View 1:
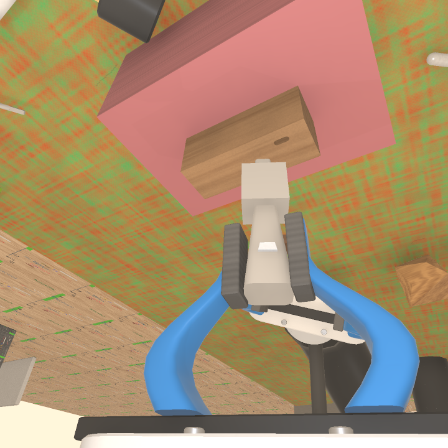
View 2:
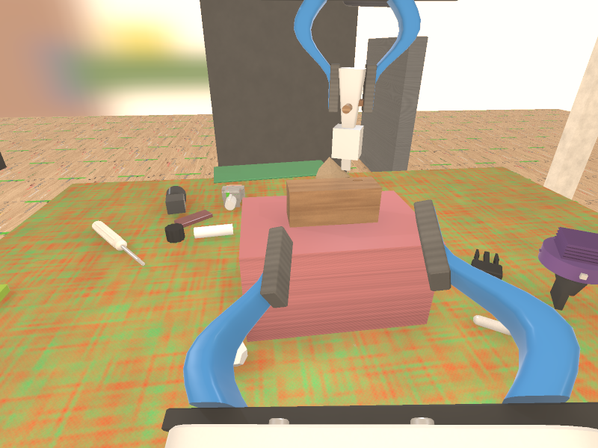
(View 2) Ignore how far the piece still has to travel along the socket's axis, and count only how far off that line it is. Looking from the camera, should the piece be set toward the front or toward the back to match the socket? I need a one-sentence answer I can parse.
It should be set toward the back.
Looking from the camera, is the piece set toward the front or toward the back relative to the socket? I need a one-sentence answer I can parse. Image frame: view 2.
It is set toward the front.
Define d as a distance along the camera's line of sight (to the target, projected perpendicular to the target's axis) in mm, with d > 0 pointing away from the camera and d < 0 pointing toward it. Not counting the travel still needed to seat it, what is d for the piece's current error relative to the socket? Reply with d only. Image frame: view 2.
-2.9
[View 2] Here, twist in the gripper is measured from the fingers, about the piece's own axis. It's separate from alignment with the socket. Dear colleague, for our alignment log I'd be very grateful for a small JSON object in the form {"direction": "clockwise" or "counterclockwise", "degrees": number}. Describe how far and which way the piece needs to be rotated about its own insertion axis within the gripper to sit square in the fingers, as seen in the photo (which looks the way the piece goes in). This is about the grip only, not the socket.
{"direction": "counterclockwise", "degrees": 14}
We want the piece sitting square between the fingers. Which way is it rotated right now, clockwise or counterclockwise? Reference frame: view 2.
Right now it's rotated clockwise, by 14°.
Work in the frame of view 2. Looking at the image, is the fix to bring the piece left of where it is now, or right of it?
The fix is to bring it right.
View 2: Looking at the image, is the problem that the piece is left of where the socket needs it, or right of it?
It's left of it.
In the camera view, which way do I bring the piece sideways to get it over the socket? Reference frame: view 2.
To the right
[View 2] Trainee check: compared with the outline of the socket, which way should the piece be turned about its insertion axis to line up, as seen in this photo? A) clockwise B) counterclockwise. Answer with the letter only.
B
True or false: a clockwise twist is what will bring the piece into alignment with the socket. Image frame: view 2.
False
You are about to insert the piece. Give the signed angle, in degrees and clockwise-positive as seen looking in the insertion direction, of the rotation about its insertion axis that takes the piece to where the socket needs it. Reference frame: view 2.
-25°
